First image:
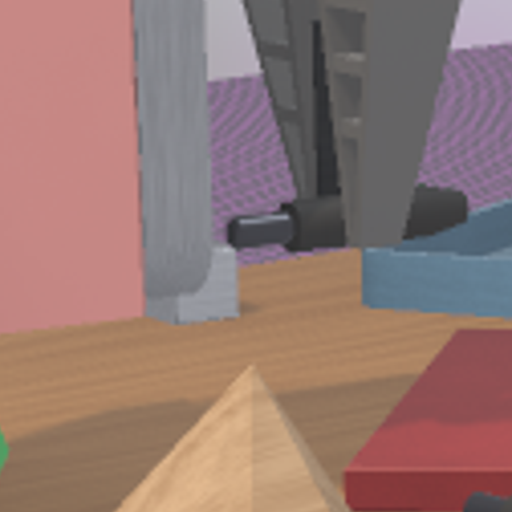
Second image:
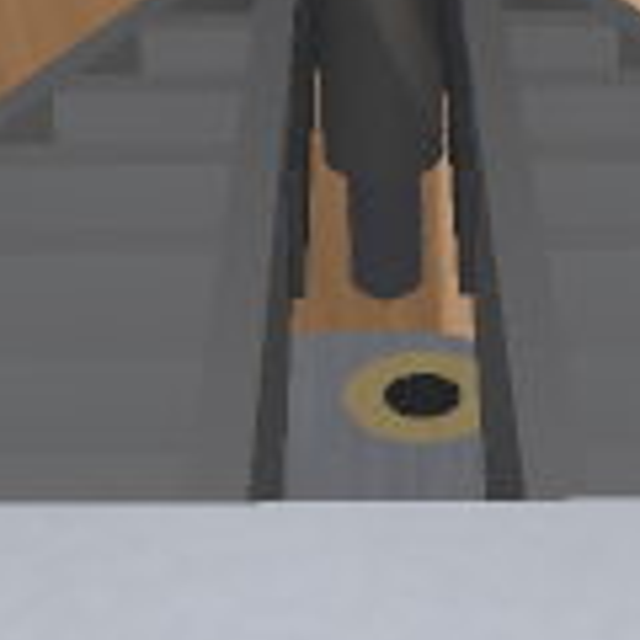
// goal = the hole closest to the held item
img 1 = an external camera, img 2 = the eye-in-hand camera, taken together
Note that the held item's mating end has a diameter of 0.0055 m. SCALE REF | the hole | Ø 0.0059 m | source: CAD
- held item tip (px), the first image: (230, 233)
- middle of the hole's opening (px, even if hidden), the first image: (186, 241)
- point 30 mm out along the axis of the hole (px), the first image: (347, 223)
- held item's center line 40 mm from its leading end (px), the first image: (439, 209)
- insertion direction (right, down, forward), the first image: [-0.87, 0.15, -0.46]
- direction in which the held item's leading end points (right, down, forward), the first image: [-0.87, 0.15, -0.47]
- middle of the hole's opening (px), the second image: (422, 395)
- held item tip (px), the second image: (387, 286)
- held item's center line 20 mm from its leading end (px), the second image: (379, 37)
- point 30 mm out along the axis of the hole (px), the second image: (417, 28)
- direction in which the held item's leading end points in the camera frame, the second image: [0.03, 0.95, 0.32]
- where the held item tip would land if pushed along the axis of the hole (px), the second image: (389, 396)
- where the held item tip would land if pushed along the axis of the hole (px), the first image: (179, 239)
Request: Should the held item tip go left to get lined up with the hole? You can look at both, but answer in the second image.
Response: no
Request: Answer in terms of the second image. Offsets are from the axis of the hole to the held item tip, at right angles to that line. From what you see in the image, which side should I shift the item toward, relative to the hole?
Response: The right
